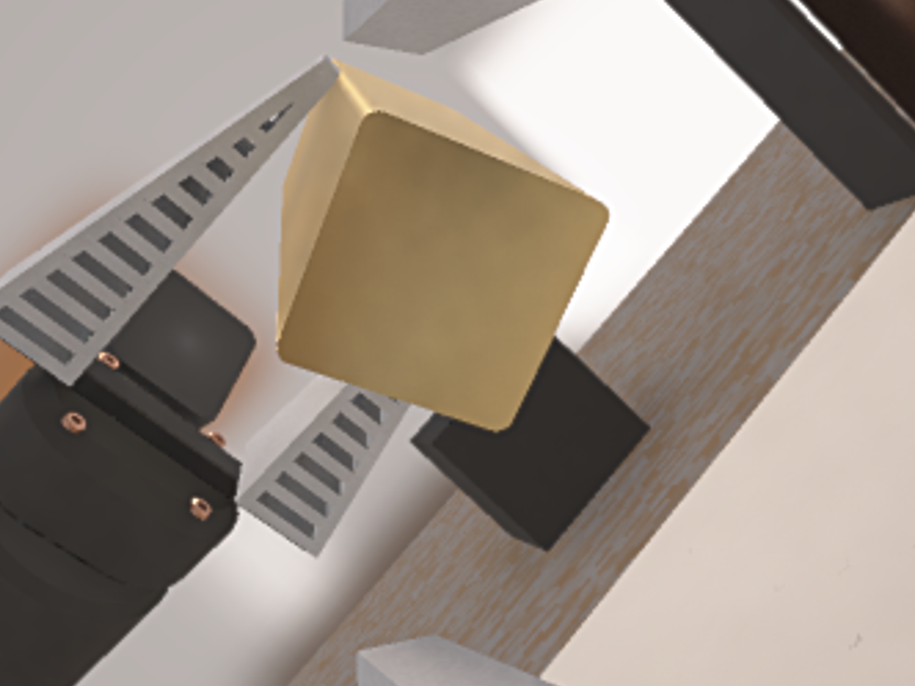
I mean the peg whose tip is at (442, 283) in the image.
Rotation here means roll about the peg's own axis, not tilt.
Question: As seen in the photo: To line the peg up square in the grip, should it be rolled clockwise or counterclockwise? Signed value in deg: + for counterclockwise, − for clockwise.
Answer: -21
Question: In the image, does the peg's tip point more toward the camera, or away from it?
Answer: Toward
